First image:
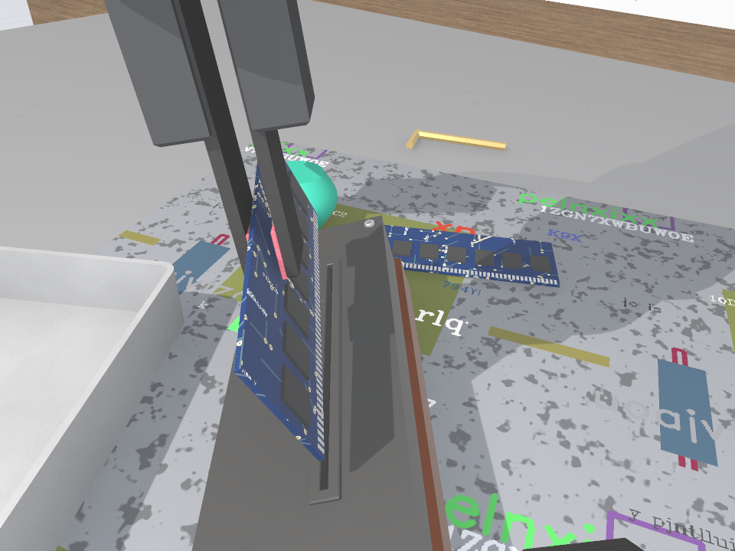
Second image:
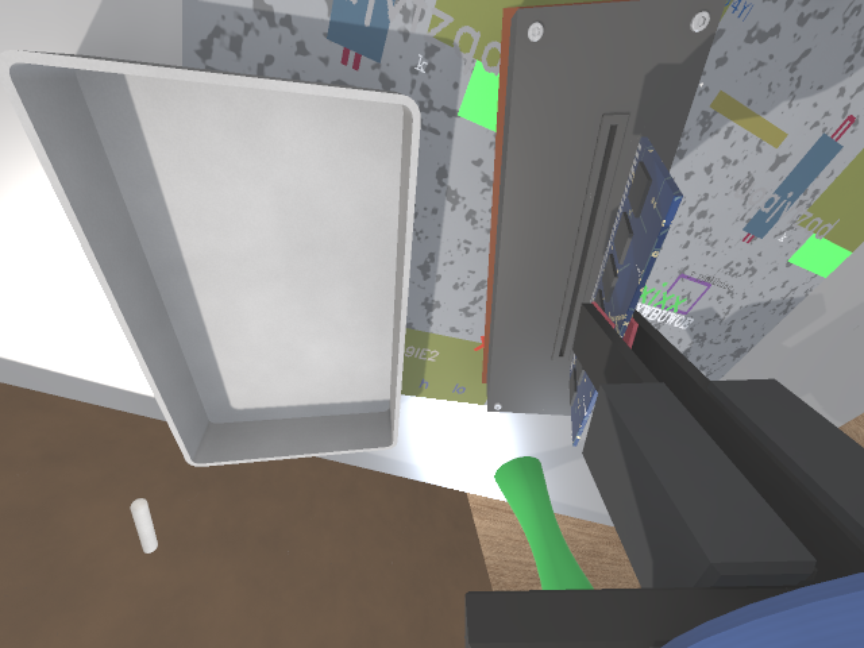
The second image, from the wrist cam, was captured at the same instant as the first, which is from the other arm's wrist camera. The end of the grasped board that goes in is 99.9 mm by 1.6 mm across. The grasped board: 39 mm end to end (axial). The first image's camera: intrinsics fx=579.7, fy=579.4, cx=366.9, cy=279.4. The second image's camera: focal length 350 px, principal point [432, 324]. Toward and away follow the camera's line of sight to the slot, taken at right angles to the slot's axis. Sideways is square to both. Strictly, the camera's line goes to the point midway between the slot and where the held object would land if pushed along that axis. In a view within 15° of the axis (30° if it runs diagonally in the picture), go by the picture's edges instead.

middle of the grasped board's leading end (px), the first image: [318, 313]
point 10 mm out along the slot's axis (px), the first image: [318, 329]
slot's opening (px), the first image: [327, 352]
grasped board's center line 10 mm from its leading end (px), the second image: [600, 300]
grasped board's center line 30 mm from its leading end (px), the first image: [270, 244]
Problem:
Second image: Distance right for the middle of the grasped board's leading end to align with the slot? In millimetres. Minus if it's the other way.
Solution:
-1.6
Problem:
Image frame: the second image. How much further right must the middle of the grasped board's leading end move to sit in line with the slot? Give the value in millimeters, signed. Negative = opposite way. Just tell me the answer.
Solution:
-1.6
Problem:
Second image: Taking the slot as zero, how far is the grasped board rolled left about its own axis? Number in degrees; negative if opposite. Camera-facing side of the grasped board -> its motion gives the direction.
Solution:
0
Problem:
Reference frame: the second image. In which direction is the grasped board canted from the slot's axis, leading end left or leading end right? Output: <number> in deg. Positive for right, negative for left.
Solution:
11
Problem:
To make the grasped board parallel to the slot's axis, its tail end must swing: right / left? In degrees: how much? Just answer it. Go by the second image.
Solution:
right, 11°
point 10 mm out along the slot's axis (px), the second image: [588, 276]
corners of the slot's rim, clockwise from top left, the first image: [327, 267], [332, 266], [327, 480], [319, 482]
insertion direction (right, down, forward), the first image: [0.24, 0.78, 0.58]
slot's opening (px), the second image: [582, 264]
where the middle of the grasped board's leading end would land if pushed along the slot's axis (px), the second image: [587, 264]
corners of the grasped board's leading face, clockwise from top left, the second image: [637, 146], [643, 146], [574, 366], [570, 365]
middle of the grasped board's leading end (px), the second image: [598, 283]
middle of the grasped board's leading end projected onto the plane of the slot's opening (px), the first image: [333, 350]
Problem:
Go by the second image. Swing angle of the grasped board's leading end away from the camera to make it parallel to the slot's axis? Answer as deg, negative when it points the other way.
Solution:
1
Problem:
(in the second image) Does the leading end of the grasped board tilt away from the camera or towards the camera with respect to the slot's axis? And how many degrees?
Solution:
towards, 1°
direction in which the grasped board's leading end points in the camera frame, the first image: [0.38, 0.66, 0.65]
